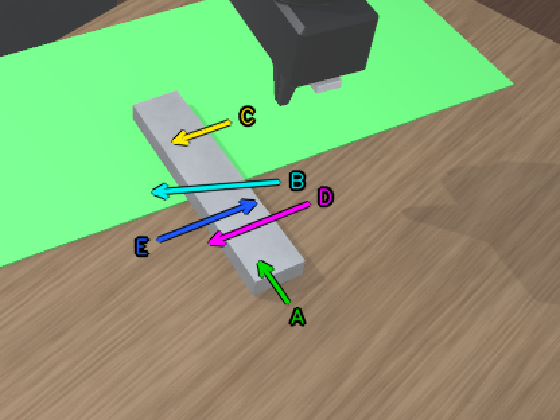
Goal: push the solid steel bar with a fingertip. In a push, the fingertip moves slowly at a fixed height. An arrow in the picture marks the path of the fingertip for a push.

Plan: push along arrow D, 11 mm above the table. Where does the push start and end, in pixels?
From (307, 204) to (211, 242)

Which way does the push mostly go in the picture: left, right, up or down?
left

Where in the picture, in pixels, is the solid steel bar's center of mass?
(211, 183)

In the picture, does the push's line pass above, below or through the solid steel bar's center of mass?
Below it

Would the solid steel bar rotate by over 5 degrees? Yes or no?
Yes
